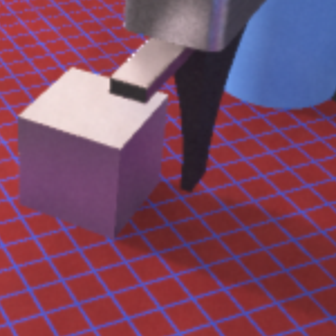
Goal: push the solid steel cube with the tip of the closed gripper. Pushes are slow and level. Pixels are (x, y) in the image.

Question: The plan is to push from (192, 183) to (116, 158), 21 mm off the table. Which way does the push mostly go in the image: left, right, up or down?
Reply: left

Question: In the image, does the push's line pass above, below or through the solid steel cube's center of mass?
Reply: Through it

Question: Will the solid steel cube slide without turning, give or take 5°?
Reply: Yes.
